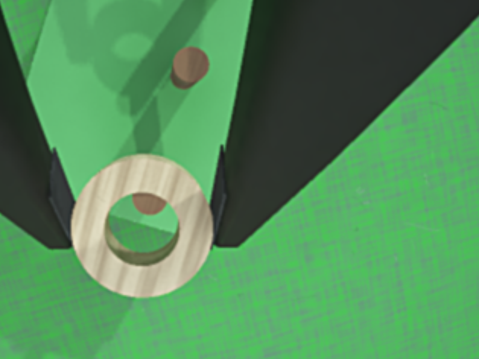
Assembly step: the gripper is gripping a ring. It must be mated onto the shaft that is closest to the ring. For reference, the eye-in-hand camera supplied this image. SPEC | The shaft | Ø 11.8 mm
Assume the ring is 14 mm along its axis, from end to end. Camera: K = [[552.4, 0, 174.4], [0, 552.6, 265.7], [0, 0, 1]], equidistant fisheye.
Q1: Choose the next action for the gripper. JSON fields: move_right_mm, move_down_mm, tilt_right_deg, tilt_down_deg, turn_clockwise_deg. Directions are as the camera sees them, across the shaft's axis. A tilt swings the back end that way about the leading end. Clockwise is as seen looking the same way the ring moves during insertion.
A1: {"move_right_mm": 1.0, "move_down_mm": -0.3, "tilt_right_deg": 0, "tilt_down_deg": 0, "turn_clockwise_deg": 0}
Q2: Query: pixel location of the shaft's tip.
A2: (149, 197)
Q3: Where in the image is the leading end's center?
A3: (143, 219)
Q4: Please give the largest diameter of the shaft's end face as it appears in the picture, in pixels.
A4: 35
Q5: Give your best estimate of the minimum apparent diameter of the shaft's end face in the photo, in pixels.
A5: 35
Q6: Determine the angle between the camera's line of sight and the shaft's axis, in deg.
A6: 9.1
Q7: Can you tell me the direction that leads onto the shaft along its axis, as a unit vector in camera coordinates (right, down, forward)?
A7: [-0.02, -0.28, 0.96]
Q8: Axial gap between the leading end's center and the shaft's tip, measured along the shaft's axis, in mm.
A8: Can't tell exactly when looking along the axis: about 20 to 39 mm. A side view would help.
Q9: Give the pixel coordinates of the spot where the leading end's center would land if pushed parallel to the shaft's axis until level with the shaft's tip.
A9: (146, 198)
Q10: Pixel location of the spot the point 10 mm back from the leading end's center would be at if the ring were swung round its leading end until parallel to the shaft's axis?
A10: (142, 226)
